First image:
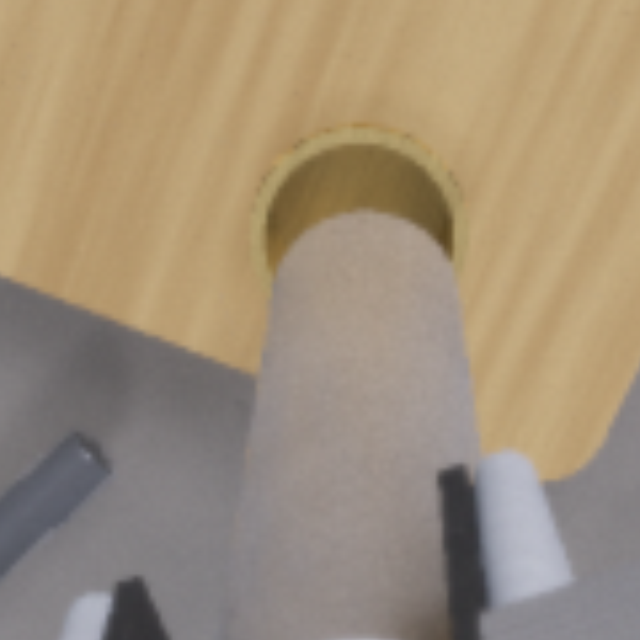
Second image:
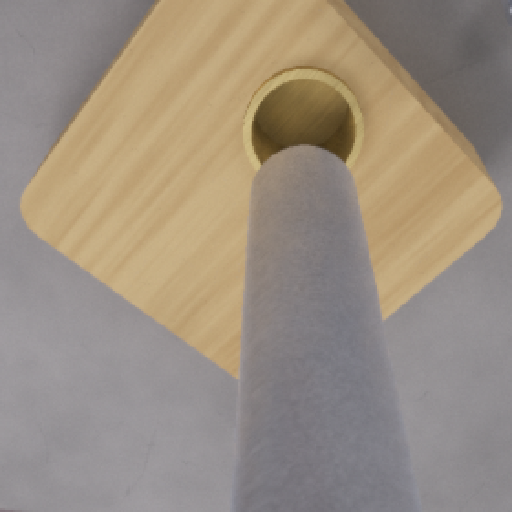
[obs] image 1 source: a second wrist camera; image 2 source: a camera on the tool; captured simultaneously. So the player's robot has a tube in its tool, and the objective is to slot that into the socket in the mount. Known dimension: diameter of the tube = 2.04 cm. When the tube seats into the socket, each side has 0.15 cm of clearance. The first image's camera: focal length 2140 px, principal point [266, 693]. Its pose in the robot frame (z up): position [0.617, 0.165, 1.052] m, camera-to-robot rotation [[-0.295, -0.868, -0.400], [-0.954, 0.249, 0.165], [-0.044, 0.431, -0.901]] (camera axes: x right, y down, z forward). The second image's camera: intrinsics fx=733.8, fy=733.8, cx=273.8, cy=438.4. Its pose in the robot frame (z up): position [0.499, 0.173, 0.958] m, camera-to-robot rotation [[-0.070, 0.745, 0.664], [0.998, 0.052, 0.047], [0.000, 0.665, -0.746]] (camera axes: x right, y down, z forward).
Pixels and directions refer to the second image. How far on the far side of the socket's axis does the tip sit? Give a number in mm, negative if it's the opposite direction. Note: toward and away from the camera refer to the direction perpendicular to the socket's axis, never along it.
0.4

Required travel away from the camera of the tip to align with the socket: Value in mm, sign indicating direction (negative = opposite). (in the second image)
-0.4

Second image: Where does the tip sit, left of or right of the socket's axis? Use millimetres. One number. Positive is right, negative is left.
-1.1

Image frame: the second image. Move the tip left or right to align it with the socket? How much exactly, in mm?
1.1 mm right
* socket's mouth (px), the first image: [359, 239]
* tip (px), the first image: [364, 305]
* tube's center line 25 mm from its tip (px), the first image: [364, 373]
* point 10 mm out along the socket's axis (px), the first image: [358, 259]
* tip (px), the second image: [303, 199]
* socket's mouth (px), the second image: [303, 134]
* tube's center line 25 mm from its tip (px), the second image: [307, 264]
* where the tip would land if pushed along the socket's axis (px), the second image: [298, 136]
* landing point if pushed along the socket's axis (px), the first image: [365, 232]

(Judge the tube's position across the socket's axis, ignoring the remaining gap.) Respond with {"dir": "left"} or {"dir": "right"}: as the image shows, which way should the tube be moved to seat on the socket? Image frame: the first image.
{"dir": "left"}

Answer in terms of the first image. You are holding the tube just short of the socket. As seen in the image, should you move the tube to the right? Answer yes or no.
No

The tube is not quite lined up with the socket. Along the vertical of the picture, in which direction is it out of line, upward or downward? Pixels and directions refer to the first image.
Upward
